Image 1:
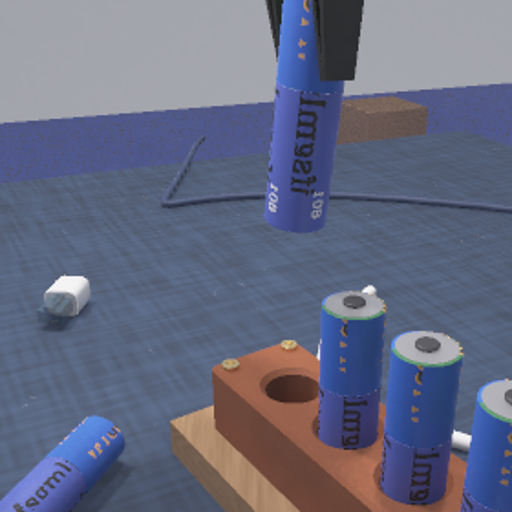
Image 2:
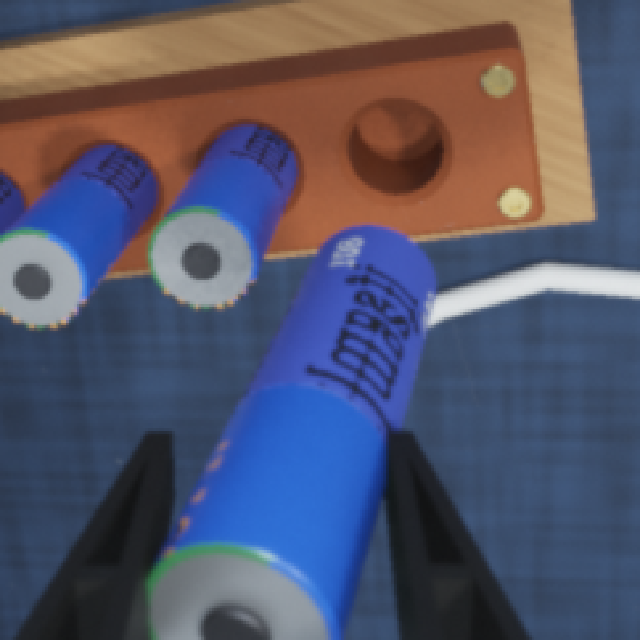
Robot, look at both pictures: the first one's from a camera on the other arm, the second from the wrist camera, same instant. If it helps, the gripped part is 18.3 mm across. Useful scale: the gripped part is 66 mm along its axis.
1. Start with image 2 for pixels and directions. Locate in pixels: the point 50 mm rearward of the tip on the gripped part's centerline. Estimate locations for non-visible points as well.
(282, 515)
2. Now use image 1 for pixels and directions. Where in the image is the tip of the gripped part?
(295, 220)
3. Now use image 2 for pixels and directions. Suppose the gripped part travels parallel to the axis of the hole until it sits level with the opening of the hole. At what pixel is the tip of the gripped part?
(394, 153)
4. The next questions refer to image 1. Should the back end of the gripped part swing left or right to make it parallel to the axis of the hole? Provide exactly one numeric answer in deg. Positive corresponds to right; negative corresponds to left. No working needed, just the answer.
-5
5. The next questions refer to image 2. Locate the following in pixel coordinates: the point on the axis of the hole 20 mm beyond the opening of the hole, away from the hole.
(388, 189)
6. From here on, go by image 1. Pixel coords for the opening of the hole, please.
(293, 384)
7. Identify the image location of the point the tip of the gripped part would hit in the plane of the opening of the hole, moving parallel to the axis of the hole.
(293, 384)
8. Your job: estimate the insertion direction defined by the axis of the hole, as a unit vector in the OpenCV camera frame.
[-0.03, 0.89, 0.46]
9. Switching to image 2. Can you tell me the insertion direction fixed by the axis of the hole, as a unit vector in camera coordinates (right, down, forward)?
[0.13, -0.32, 0.94]
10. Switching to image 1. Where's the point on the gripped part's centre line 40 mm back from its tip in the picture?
(310, 84)
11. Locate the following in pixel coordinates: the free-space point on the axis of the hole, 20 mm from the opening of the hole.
(293, 331)
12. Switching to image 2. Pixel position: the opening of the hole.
(395, 153)
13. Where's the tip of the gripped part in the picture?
(373, 282)
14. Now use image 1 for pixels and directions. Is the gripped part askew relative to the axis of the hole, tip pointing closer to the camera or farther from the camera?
farther
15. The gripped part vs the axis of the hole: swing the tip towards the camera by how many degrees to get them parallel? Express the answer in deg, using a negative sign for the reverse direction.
5
